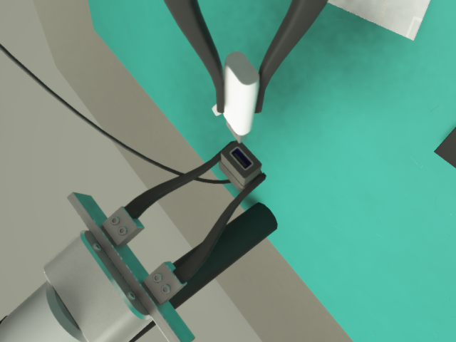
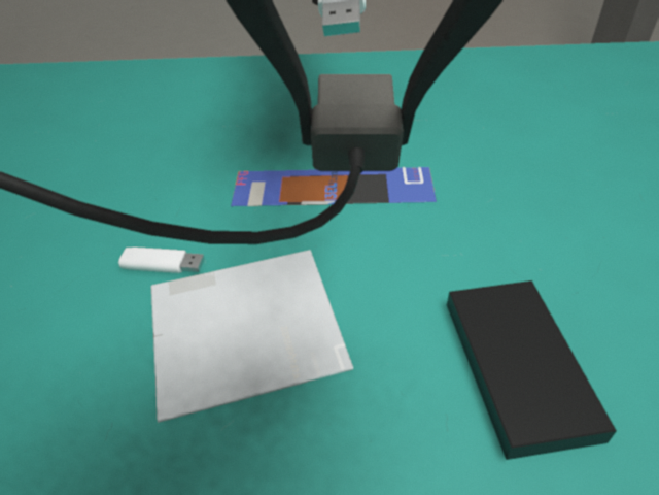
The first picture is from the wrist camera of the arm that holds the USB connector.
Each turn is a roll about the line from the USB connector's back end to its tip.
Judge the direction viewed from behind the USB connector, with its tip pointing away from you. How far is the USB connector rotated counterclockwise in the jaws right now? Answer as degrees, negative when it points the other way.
32
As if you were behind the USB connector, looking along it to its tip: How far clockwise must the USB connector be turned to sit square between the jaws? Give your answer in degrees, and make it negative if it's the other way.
32
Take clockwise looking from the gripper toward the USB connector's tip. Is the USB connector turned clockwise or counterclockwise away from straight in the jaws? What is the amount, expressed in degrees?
counterclockwise, 32°
